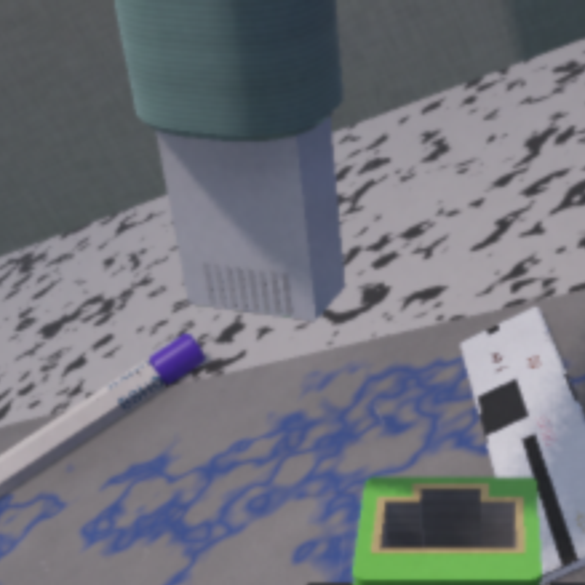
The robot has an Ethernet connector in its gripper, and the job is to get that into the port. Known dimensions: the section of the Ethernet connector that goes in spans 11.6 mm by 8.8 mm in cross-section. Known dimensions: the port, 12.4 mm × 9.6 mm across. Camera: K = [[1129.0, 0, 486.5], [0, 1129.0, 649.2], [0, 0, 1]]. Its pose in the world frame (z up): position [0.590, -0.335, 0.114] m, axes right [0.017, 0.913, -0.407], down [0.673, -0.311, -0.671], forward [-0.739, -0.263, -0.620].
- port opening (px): (449, 524)
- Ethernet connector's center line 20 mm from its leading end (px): (232, 39)

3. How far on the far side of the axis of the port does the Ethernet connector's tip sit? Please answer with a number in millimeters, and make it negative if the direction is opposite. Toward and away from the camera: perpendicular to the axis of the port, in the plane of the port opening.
8.1

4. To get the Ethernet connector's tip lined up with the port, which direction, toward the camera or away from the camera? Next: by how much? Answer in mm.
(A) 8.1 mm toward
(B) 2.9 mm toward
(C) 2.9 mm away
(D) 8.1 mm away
A

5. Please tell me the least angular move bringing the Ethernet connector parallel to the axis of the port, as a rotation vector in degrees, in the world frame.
[0, 0, 0]
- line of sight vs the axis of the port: 54°

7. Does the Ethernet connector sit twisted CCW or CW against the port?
It sits twisted 16° CW.

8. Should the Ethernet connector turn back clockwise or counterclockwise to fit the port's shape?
counterclockwise

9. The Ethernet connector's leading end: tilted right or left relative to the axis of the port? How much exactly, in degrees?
0°
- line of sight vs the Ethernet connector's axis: 65°
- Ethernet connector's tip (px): (268, 297)

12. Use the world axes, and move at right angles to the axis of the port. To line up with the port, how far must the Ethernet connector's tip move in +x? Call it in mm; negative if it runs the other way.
6.5
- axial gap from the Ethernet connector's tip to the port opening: 19.3 mm

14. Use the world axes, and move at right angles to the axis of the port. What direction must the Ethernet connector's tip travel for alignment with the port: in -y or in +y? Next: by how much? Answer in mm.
+y, 13.8 mm
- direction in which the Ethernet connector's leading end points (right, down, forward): [0.00, 0.74, 0.67]

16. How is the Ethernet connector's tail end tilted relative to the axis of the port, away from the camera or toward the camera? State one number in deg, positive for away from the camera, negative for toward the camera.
0
